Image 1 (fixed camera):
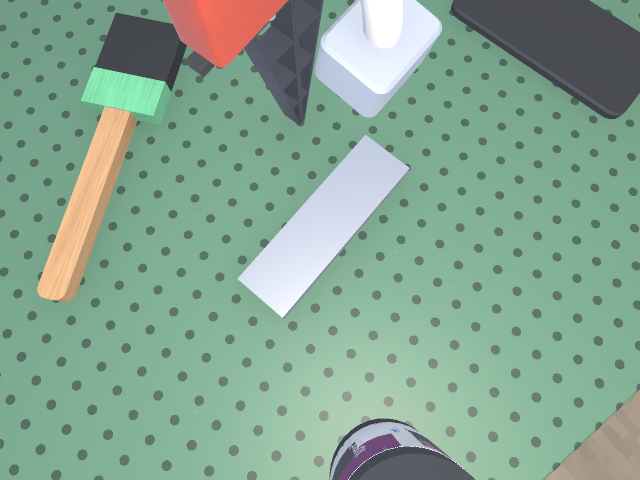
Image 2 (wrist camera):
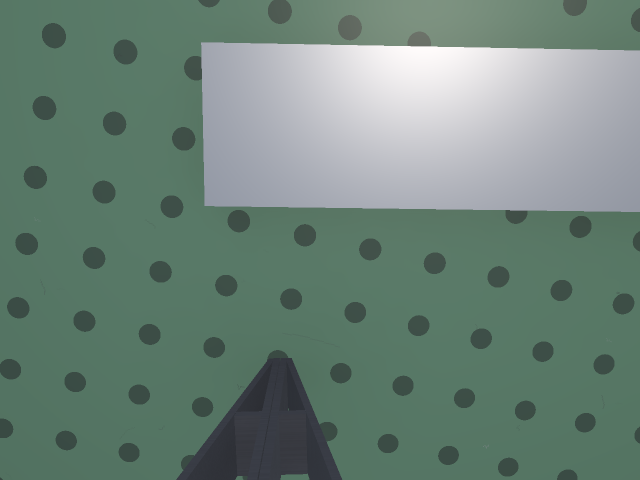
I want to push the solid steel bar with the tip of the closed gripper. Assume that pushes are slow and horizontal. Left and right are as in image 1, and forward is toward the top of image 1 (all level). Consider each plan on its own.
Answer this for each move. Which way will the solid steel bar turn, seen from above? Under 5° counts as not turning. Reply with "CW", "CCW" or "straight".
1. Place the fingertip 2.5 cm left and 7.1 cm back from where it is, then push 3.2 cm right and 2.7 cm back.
CCW
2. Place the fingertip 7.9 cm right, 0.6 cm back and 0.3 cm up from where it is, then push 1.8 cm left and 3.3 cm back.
straight
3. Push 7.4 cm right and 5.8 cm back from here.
CW
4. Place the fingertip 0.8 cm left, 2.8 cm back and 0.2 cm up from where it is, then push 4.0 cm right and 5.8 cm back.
CW
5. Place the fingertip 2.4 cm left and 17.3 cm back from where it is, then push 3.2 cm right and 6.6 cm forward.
straight
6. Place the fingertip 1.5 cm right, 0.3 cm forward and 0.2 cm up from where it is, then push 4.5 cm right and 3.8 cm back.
CW
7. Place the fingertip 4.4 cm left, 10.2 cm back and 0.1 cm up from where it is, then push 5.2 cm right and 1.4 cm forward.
CCW
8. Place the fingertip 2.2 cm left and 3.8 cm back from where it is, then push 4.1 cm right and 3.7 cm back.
straight
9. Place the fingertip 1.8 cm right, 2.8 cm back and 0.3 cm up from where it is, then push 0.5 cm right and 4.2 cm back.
CW
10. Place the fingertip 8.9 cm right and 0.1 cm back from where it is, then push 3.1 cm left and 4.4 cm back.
straight
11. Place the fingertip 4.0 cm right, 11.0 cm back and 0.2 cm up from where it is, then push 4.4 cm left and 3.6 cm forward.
CW
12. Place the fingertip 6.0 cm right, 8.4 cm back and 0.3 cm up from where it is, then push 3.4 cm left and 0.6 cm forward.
straight
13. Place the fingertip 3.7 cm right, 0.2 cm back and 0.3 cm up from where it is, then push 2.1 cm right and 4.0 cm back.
CW
